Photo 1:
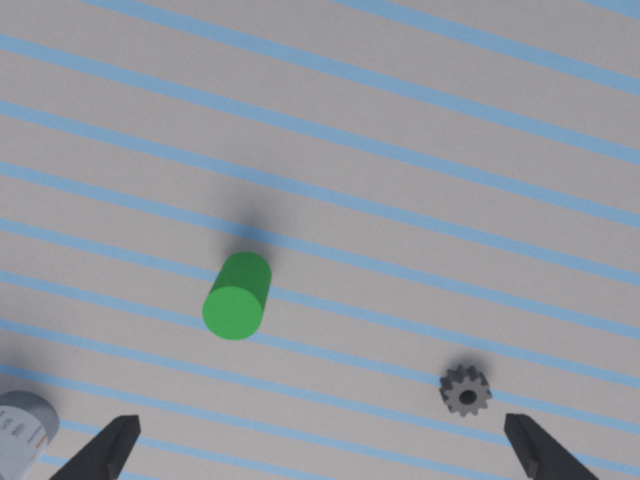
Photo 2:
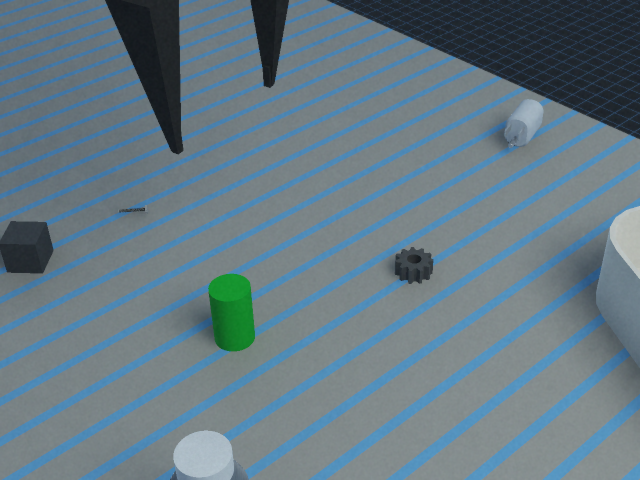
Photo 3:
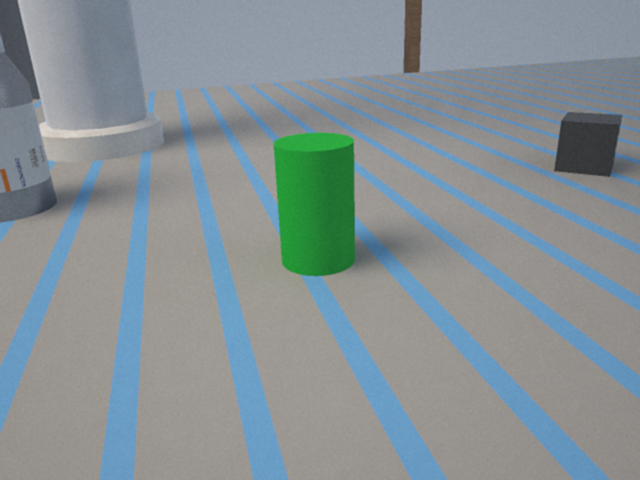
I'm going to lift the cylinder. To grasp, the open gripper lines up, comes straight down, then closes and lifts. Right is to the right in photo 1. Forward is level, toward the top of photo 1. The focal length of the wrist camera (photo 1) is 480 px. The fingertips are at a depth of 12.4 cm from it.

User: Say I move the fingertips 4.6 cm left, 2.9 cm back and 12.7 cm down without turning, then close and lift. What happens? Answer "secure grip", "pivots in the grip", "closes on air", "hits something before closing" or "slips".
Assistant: secure grip

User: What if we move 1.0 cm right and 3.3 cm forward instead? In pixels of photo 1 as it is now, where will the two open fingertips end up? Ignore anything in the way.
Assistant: (164, 307) and (562, 305)
